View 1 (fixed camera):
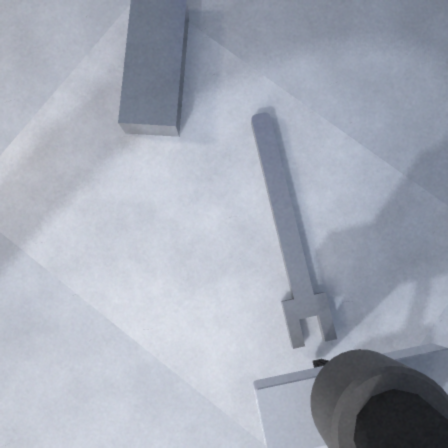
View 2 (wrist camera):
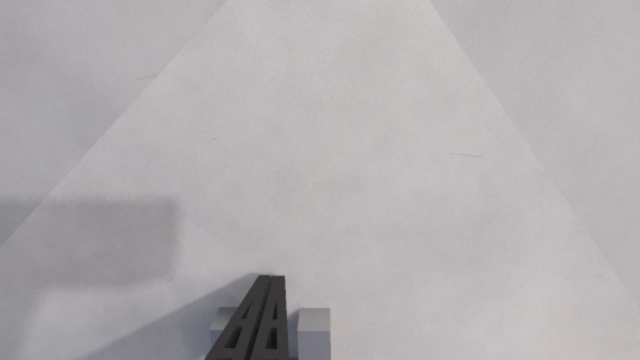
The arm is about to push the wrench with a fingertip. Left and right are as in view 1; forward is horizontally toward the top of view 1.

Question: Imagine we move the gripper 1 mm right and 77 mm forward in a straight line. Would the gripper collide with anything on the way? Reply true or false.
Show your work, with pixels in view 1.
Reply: Path of the gripper's tip: [317, 362] to [316, 288]
Height above the table: 7 mm to 7 mm
After 30 mm, a finger hits the wrench at [322, 330].
Answer: true
